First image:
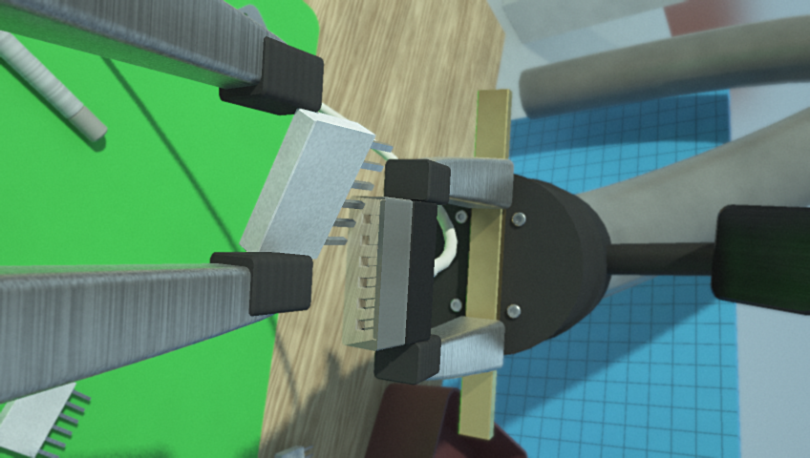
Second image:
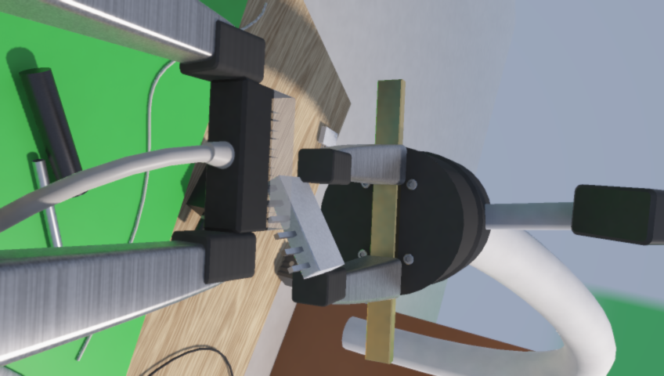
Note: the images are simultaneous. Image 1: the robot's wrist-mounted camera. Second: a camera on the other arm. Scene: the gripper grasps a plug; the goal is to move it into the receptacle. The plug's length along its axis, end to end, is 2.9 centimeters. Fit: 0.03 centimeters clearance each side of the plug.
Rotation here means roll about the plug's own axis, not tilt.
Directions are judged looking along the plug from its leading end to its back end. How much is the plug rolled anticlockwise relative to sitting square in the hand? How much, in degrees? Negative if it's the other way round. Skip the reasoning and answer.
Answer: 29
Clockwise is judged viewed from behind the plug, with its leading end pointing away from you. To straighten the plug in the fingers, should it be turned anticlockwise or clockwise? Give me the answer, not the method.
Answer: anticlockwise
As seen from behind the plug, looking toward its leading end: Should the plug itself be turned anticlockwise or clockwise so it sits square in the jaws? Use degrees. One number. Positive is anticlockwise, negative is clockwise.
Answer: 29
